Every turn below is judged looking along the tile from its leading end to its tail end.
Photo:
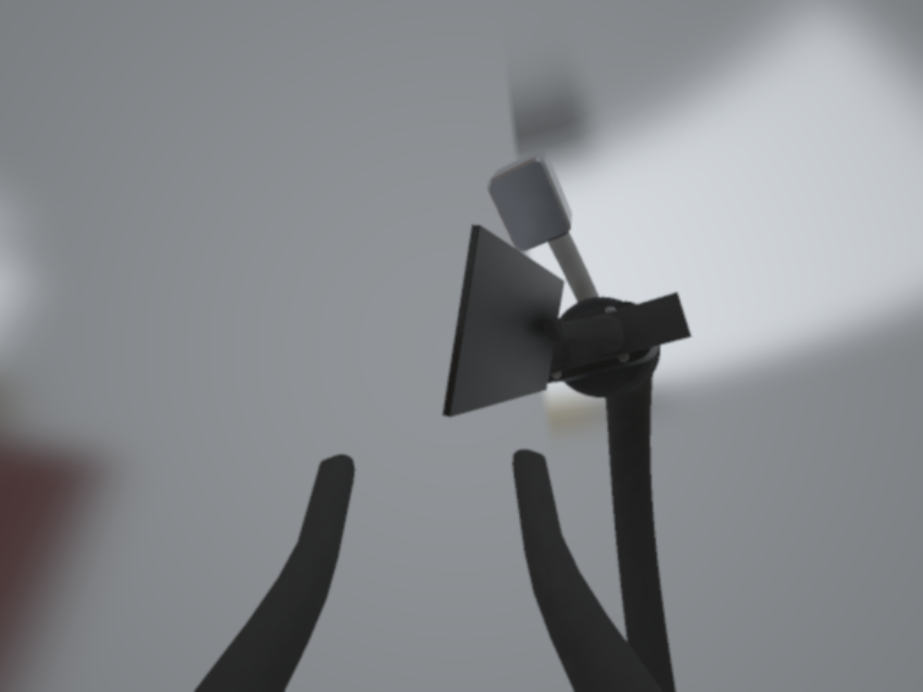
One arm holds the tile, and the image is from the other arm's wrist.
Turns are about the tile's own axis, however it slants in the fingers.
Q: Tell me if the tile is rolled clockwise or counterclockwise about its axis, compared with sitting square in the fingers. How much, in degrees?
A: clockwise, 25 deg

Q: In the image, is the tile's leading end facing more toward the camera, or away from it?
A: toward

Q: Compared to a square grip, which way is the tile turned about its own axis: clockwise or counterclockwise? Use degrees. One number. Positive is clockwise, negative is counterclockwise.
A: 25
